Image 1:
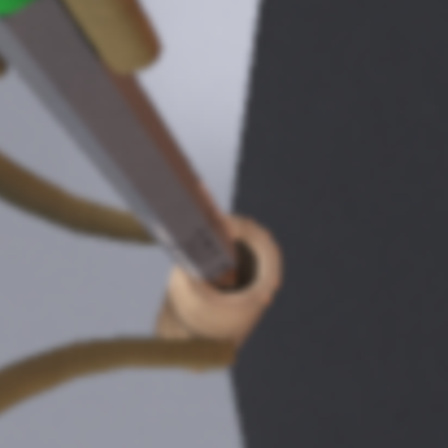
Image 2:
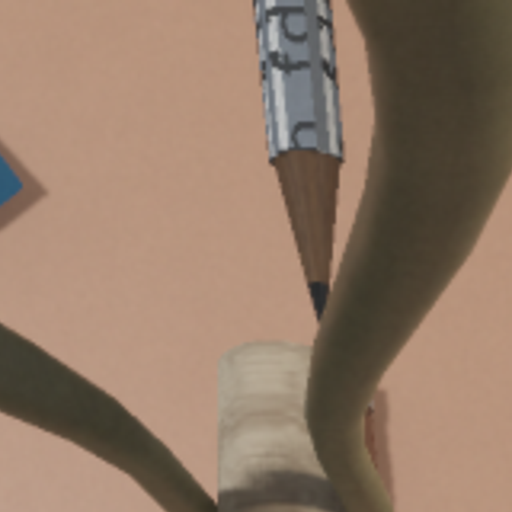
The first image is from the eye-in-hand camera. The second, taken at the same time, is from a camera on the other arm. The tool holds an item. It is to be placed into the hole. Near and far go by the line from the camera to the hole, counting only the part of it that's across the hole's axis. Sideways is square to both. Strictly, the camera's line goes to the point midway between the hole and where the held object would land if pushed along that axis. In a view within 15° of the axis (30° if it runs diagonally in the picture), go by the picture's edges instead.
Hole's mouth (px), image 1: (231, 264)
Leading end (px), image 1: (232, 285)
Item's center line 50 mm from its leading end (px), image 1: (153, 176)
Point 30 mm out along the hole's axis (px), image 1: (261, 204)
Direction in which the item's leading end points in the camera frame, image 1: [-0.01, 0.15, 0.99]
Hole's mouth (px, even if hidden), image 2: (284, 372)
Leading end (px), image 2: (322, 324)
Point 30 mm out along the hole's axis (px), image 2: (282, 157)
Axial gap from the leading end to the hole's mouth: 5.9 mm
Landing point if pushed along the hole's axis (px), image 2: (322, 367)
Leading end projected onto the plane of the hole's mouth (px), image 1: (227, 294)
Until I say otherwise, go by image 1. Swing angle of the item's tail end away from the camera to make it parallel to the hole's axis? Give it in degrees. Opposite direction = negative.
9
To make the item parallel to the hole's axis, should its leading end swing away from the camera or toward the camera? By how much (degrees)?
Toward, 9°
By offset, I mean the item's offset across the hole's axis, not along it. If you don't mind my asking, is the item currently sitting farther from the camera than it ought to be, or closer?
closer
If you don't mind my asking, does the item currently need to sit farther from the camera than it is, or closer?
farther
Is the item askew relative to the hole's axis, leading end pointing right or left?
Right
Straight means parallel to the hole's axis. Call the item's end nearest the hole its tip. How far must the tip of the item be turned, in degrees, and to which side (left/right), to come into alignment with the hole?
17 degrees, left
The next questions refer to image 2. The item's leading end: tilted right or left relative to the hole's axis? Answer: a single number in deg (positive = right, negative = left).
5
